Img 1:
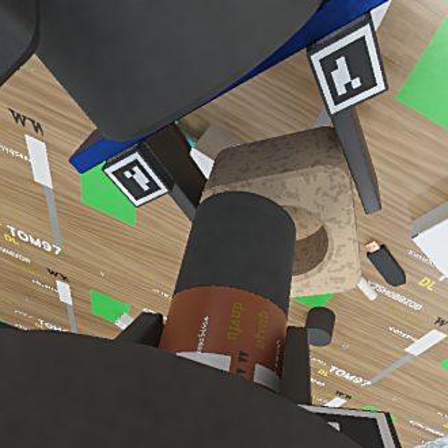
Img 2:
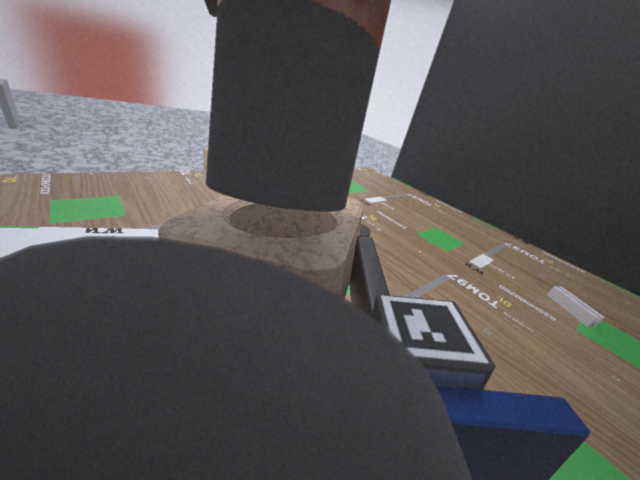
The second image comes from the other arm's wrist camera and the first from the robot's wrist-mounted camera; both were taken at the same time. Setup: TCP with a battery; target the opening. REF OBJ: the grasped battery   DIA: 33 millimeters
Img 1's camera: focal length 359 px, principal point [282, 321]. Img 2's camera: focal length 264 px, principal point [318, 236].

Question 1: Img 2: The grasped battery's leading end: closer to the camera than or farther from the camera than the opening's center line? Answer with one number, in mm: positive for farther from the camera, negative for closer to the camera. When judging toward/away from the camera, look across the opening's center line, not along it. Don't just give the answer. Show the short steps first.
Img 2: tip at [278, 194], opening at [284, 212]
Img 1: tip at [245, 229], opening at [281, 247]
Let g be the gap along the axis, d the offset away from img 2's camera, and s the offset to the right in img 2
s ≈ -1.8 mm
In img 2 it looks 4.1 mm out along the axis: 0.94 g + 0.34 d = 4.1
In img 1 it looks -12.3 mm across the axis (right is positive): 0.66 d - 0.75 s = -12.3
Solving: g = 11.8 mm, d = -20.7 mm
Final answer: -20.7
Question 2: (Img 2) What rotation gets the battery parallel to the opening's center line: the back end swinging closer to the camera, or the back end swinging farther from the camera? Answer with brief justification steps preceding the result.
If it were straight, the battery would be seen about 73° from end-on
It's seen about 81° from end-on
Its back end leans 81 - 73 = 8° farther from the camera, so its tip points closer to the camera
Final answer: closer
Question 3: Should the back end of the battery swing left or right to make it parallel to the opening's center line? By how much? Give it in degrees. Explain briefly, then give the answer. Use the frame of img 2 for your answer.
Tip at [278, 194]
30 mm back along its center line: [299, 54]
If it were straight, that would be at [281, 45]
The difference has a component of 18.5 px right
At about 4.98 px/mm, that's 18.5 / 4.98 = 3.7 mm
Its back end leans asin(3.7 / 30) = 7° that way, so its tip points left
Final answer: left, 7°
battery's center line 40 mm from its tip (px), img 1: [225, 342]
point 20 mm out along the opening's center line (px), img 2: [286, 149]
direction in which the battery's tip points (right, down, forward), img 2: [-0.19, 0.94, 0.28]
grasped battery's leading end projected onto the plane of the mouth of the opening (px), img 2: [278, 239]
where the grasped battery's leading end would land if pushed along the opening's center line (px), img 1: [250, 206]
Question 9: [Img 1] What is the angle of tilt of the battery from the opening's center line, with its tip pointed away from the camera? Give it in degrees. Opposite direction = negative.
-10
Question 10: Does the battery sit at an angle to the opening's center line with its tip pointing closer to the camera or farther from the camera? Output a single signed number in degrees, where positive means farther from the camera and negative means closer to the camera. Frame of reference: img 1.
-10
